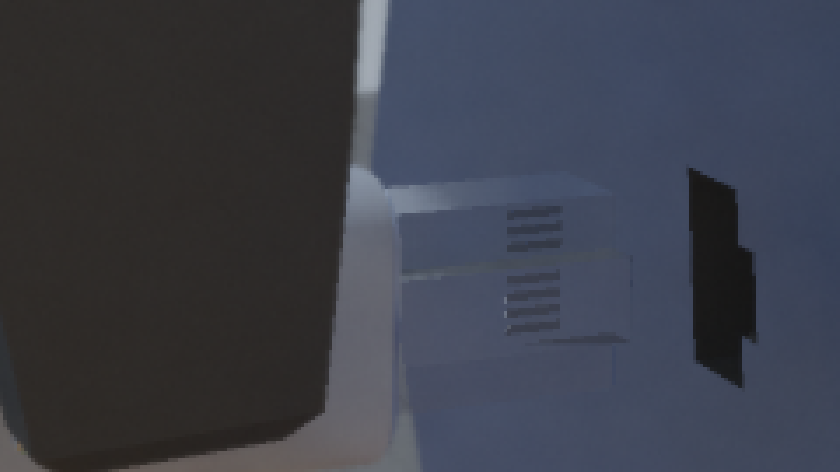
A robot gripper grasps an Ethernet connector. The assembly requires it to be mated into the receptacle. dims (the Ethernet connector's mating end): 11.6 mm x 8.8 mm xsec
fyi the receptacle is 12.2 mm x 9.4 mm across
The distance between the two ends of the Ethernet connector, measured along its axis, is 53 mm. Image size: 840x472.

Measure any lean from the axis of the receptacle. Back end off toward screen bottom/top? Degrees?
Toward screen top, 2°
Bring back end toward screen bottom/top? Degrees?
Toward screen bottom, 2°
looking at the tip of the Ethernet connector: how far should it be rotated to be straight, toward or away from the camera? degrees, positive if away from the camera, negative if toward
-4°
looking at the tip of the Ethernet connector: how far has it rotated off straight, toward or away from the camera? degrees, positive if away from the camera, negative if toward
+4°
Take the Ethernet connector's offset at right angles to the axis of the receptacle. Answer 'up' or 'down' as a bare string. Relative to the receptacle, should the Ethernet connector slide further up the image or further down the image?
down
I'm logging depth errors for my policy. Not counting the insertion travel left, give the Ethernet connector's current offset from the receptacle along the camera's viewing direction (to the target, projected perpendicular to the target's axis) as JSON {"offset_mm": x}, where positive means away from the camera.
{"offset_mm": -1.5}
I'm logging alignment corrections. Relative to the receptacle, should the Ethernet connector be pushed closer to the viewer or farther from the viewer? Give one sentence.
It should be pushed farther from the viewer.
